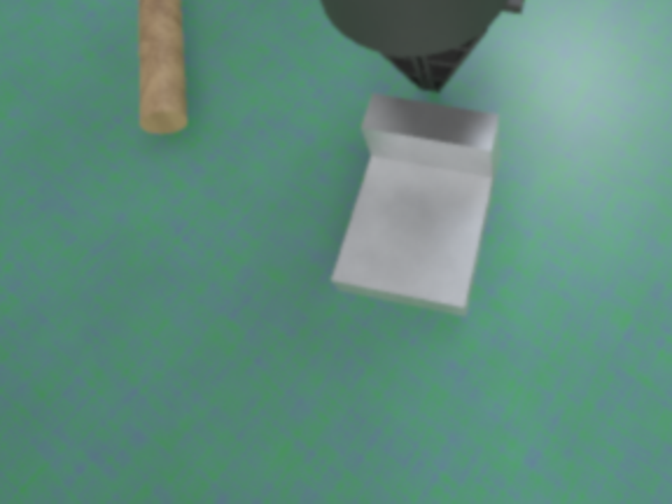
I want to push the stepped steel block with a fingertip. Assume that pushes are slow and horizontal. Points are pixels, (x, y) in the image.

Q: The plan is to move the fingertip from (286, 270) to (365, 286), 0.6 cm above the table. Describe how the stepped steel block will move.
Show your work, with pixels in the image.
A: In the image, it goes mostly right.
The center of mass is at (425, 190). Projected to the push's height, it's at (427, 197).
The push's line passes below the center of mass.
Pushing right, below the center of mass, turns it counterclockwise.
Answer: It slides, and turns counterclockwise by about 20° (seen from above).
